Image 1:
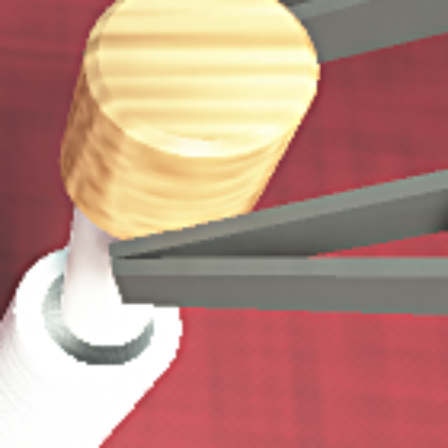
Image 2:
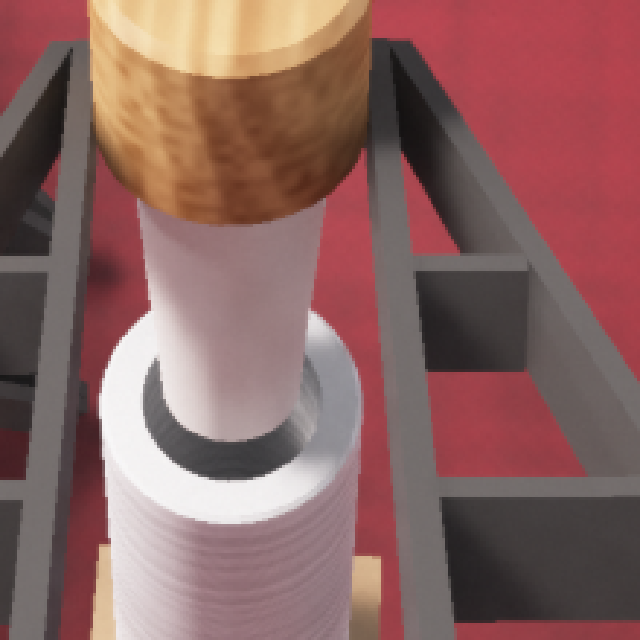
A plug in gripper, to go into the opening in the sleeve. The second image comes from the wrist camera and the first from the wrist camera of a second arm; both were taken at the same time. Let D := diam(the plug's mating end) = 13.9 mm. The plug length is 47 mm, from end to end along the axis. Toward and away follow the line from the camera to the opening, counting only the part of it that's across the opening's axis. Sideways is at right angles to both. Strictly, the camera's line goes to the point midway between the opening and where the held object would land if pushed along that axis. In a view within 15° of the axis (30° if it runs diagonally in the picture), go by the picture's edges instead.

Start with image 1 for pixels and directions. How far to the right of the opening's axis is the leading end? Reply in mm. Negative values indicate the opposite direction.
0

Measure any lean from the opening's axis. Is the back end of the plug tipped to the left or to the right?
left

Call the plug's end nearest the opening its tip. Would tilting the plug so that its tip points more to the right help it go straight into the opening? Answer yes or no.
no
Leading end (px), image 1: (104, 306)
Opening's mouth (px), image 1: (98, 315)
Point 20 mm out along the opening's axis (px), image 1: (154, 232)
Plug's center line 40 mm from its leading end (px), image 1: (183, 105)
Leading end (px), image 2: (231, 384)
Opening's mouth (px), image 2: (231, 398)
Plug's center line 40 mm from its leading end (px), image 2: (231, 30)
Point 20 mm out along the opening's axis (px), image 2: (230, 263)
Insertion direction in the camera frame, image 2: [-0.01, 0.69, 0.72]
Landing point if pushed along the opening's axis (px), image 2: (231, 399)
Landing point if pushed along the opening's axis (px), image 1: (98, 315)

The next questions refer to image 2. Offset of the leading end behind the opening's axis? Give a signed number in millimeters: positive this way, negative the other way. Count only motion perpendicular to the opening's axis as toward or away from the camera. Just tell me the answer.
0

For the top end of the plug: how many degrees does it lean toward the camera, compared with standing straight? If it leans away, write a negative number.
-7°

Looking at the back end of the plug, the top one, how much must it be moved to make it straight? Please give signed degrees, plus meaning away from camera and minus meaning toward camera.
-7°
